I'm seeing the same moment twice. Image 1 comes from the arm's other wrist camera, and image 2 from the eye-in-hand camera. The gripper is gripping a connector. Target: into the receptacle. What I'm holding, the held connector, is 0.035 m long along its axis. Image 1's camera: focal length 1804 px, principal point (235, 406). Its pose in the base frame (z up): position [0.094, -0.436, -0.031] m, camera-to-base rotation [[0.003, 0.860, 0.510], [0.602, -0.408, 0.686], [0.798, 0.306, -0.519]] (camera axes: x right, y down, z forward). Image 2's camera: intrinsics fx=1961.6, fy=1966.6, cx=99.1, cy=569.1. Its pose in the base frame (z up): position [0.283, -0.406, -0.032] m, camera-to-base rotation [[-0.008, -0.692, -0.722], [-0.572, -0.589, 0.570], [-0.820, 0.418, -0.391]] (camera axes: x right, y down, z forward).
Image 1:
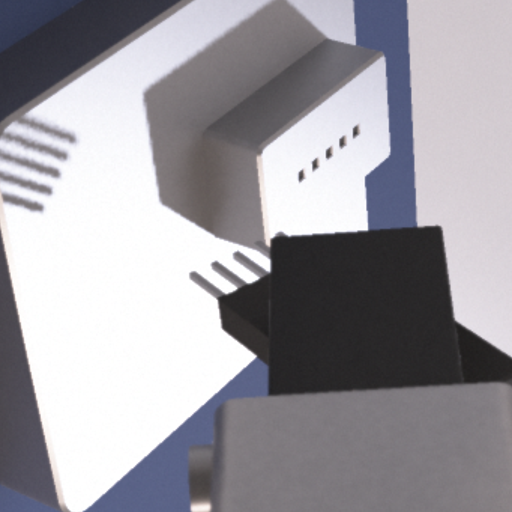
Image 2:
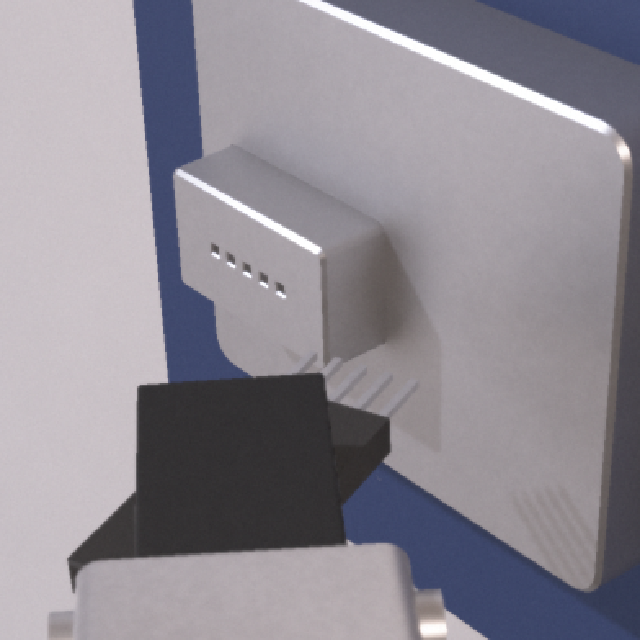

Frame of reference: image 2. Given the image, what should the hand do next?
Tilt the connector's rear end 14° toward the top of the picture and 15° further from the camera, pivoting on its tip. Shift the connector 13 mm toward the top of the picture and 16 mm further from the camera. Then push it straight in.

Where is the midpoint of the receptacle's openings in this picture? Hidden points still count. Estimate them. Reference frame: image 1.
(329, 152)

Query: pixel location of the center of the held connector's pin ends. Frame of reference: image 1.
(235, 254)

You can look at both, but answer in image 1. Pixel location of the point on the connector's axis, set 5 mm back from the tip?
(264, 274)

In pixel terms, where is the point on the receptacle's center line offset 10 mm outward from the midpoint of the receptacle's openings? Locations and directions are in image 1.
(410, 175)

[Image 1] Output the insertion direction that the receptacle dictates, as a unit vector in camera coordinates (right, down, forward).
[-0.80, -0.31, 0.52]

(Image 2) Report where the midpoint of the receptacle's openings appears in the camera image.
(246, 269)

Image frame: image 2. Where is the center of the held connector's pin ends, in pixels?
(363, 368)

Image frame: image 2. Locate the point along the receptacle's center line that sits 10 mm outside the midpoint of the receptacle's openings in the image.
(162, 307)

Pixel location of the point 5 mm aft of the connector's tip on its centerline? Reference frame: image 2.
(335, 398)

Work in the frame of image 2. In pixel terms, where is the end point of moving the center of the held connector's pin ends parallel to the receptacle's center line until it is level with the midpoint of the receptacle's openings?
(388, 356)

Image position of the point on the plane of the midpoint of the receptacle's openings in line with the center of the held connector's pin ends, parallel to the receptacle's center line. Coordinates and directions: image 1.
(212, 246)

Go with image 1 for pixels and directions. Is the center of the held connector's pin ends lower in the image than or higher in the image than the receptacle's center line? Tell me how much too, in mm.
12 mm lower

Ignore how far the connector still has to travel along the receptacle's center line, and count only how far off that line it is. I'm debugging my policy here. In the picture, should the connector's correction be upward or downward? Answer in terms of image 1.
Upward
